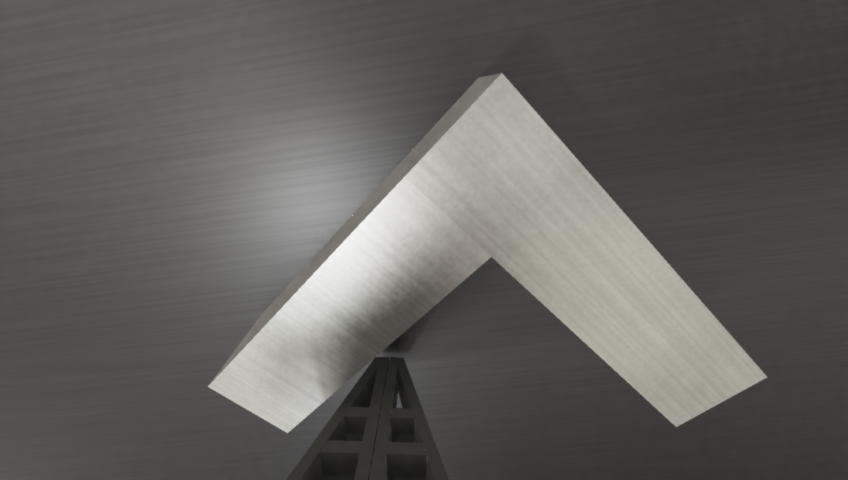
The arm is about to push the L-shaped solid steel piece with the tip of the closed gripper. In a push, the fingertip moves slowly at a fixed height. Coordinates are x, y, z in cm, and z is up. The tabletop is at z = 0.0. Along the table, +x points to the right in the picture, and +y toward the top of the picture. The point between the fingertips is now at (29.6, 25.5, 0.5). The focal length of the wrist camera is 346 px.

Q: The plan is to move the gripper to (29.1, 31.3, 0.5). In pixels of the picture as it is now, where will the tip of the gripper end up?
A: (356, 172)

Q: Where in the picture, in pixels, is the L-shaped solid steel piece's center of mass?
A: (476, 272)

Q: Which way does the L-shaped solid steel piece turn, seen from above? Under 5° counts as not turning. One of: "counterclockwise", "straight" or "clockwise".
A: clockwise
